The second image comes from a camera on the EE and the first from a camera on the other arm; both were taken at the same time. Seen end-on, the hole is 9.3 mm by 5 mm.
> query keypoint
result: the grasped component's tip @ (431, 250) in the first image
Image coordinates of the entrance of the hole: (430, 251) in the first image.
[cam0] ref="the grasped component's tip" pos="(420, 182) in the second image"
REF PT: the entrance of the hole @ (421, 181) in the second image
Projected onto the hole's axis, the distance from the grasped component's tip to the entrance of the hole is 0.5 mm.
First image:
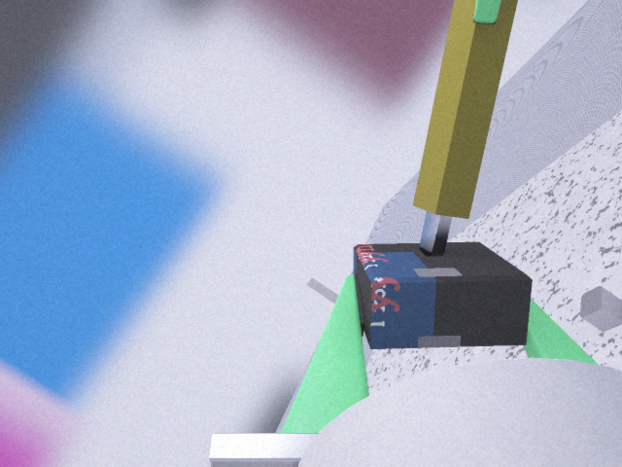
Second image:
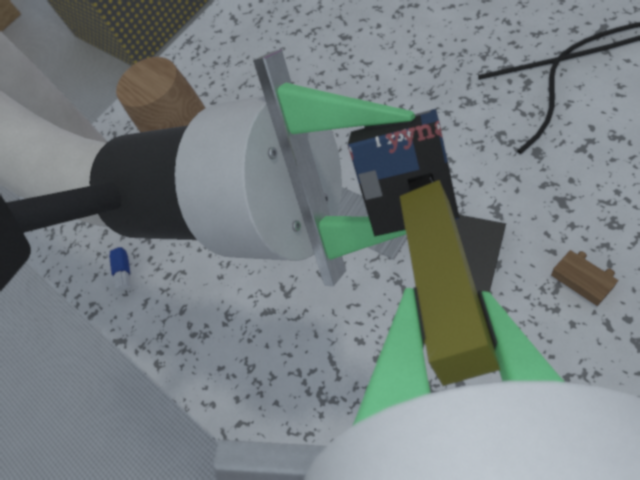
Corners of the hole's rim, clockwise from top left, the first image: (417, 247), (434, 247), (444, 256), (426, 256)
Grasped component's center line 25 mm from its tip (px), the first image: (450, 160)
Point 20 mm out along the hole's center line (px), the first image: (433, 180)
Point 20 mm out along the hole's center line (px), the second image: (423, 204)
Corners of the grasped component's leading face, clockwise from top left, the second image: (408, 183), (428, 174), (432, 182), (412, 190)
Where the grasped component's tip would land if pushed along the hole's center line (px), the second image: (420, 182)
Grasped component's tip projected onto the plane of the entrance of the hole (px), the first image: (431, 252)
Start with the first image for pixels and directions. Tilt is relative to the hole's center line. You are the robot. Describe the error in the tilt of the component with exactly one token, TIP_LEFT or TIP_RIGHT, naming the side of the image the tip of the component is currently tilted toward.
TIP_LEFT
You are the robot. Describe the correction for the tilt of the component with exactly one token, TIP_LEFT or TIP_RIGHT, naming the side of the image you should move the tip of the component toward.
TIP_RIGHT
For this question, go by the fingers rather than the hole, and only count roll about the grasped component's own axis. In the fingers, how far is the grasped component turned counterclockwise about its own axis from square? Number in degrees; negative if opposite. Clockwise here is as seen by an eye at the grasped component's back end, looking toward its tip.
30
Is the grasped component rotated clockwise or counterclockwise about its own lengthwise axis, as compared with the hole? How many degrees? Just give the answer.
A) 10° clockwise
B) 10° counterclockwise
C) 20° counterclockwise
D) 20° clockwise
B
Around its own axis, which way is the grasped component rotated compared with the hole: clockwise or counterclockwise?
Counterclockwise
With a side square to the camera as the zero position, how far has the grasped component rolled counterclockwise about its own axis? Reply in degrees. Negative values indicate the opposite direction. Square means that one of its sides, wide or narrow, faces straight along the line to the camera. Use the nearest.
28
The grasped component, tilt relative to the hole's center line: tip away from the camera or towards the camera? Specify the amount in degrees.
5° towards
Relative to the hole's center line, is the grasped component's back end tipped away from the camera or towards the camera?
Away
